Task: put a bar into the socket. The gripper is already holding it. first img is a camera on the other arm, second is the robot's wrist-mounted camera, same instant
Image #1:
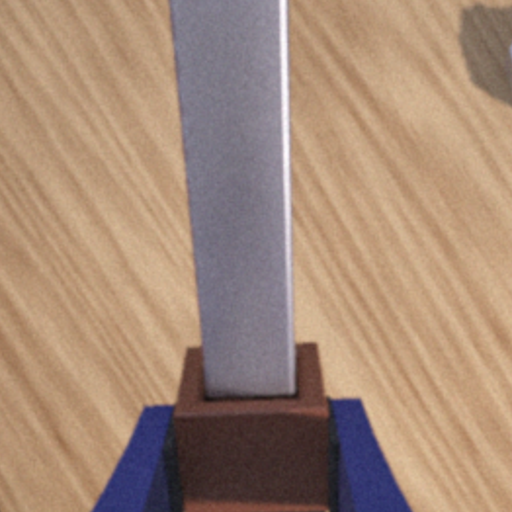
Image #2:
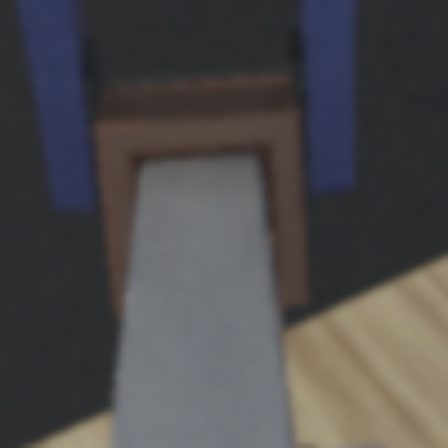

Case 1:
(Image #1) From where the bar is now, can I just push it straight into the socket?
Yes. It's lined up and straight, so push it straight in.
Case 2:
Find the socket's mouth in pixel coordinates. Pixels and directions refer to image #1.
x=251, y=374
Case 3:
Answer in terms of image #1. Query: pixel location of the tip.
x=251, y=373
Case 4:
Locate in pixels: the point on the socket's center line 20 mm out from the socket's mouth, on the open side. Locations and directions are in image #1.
x=245, y=263
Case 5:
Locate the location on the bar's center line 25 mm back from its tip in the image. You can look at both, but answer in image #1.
x=243, y=231
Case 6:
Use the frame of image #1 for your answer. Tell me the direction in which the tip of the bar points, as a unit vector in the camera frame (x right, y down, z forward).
[0.04, 0.83, 0.56]
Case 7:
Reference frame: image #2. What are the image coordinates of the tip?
x=204, y=218
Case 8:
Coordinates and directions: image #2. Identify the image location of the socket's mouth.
x=204, y=218
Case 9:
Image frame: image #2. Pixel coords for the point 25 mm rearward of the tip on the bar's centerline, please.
x=205, y=281
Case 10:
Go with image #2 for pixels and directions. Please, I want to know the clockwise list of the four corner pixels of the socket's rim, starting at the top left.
x=134, y=159, x=265, y=149, x=272, y=275, x=146, y=284
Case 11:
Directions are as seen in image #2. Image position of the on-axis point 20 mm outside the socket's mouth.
x=205, y=267
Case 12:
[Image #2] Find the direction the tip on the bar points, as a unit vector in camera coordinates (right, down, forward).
[-0.01, -0.48, 0.88]
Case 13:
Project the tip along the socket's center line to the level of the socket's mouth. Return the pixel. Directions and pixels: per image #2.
x=204, y=218
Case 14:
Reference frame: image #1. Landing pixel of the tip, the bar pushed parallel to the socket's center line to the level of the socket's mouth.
x=251, y=374
